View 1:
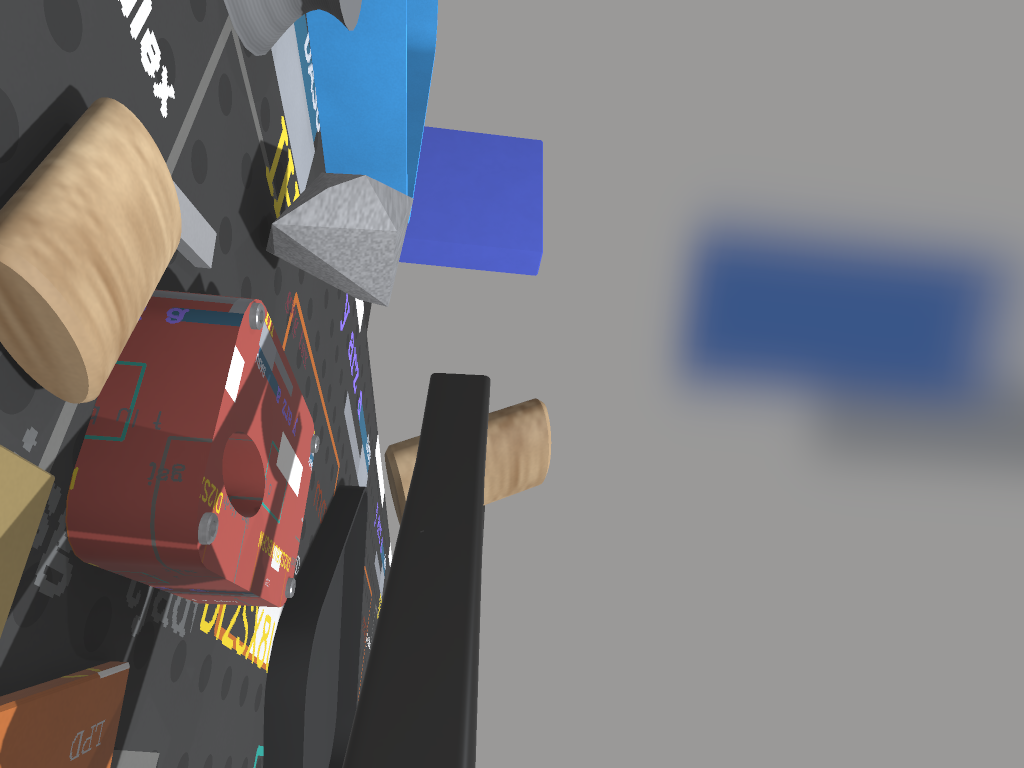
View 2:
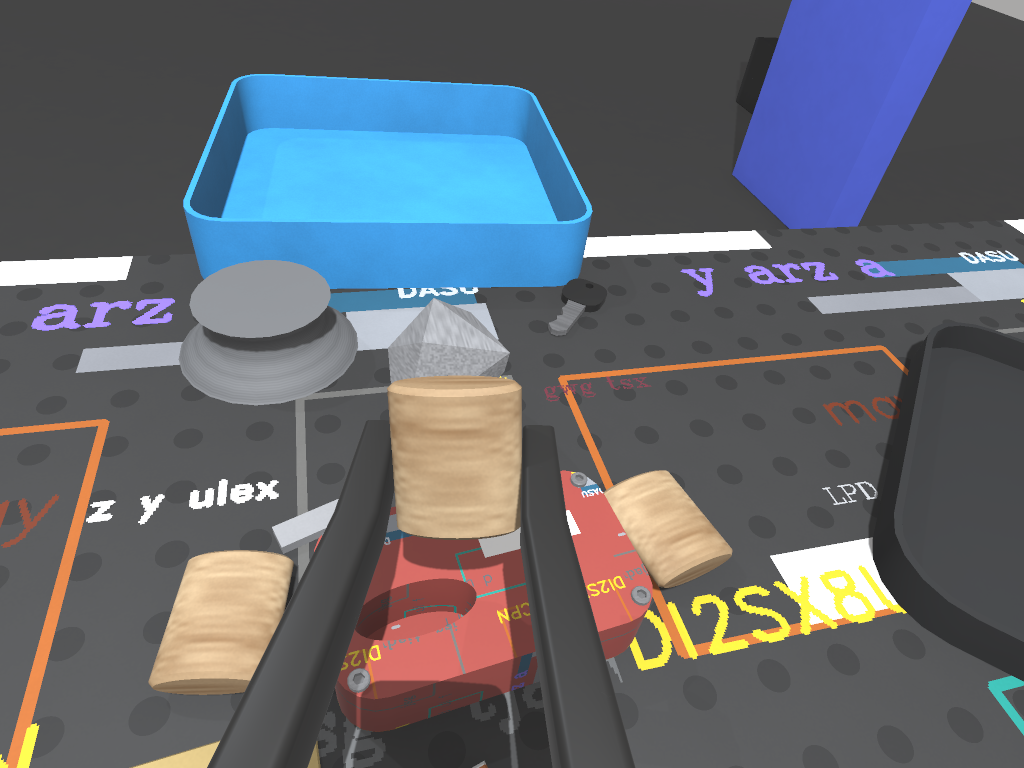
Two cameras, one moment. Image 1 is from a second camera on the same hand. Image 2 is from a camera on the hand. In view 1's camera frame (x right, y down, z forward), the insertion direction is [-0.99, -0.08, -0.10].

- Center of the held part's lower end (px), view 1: (394, 493)
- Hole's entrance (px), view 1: (246, 476)
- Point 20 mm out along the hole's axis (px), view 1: (350, 483)
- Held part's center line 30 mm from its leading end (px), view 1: (521, 449)
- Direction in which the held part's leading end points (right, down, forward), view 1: [-0.91, 0.28, -0.30]
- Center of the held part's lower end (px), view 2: (459, 529)
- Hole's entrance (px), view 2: (416, 608)
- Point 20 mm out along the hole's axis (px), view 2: (416, 564)
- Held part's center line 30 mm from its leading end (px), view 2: (455, 405)
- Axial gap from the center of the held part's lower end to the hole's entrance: 27.9 mm
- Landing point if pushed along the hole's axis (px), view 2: (454, 592)
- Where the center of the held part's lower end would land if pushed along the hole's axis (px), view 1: (259, 484)

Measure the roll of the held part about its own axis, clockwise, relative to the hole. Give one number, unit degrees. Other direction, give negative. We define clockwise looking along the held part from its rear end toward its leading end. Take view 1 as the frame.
21

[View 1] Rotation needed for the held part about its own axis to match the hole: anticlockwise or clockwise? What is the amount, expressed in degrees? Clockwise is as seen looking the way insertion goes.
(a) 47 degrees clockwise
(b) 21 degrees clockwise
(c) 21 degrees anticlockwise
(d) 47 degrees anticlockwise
c

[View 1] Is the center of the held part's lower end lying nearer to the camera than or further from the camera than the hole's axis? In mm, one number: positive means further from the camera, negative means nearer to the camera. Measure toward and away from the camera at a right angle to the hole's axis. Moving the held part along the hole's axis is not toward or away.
10.3

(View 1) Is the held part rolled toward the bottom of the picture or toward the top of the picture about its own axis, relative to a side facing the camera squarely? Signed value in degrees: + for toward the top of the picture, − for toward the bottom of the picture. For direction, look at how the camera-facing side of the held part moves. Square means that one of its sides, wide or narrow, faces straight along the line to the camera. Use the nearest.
35

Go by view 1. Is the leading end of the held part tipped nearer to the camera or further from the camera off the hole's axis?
Nearer

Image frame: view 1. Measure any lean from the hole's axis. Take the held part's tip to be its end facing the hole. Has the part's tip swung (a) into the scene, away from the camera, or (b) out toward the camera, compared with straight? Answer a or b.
b

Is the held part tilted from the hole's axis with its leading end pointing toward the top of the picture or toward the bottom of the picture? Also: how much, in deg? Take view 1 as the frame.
Down, 23 degrees

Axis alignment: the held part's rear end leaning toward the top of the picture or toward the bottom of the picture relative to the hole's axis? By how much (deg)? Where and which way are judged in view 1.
Up, 23 degrees

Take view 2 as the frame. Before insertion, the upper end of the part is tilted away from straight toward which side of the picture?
Left

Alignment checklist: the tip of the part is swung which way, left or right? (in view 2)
right
